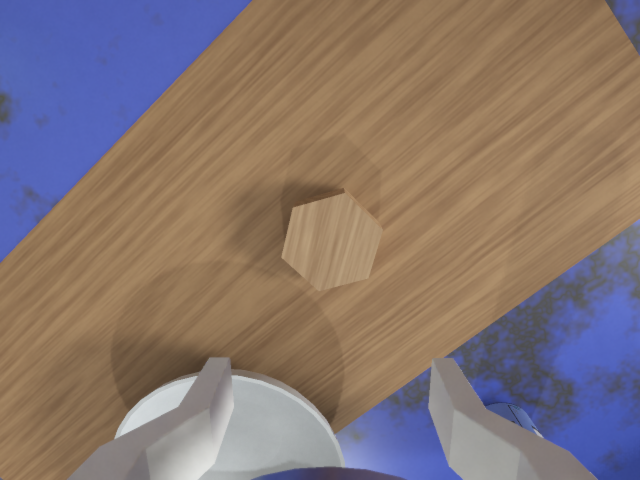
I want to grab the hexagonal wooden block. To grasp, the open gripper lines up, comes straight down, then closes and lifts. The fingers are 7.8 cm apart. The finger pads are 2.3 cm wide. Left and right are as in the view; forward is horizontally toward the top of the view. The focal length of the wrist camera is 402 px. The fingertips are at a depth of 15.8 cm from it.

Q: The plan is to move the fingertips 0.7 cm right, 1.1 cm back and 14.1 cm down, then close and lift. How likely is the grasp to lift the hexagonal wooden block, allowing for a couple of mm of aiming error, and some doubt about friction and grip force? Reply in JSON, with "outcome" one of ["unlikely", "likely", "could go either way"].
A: {"outcome": "could go either way"}
